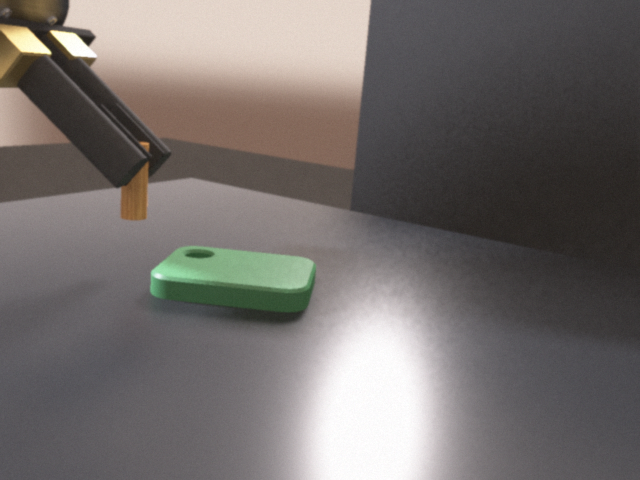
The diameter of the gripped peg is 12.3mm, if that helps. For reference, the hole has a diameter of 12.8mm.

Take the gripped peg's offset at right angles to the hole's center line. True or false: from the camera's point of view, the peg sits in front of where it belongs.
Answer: False
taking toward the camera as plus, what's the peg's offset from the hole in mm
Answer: -15.3 mm
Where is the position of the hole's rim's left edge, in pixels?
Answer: [184, 253]
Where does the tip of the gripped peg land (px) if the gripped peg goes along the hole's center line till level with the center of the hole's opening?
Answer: [133, 243]
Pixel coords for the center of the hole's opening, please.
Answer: [198, 253]
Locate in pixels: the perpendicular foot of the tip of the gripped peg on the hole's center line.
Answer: [199, 227]
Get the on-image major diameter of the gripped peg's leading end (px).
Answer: 26 px
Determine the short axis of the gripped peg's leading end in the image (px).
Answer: 6 px
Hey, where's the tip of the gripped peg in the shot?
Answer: [133, 217]
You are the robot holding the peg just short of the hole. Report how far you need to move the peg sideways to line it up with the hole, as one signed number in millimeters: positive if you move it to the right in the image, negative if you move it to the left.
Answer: +30.5 mm
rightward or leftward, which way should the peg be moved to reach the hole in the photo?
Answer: rightward
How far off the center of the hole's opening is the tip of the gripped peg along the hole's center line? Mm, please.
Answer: 12.9 mm
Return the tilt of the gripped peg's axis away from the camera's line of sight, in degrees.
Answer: 77°
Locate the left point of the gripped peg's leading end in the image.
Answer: [120, 217]
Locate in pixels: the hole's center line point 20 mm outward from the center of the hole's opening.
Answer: [200, 212]
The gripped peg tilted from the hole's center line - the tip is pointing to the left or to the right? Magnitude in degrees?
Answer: 0°
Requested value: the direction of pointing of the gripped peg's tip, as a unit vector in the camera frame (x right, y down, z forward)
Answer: [-0.09, 0.97, 0.24]
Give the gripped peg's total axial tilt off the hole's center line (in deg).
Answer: 1°
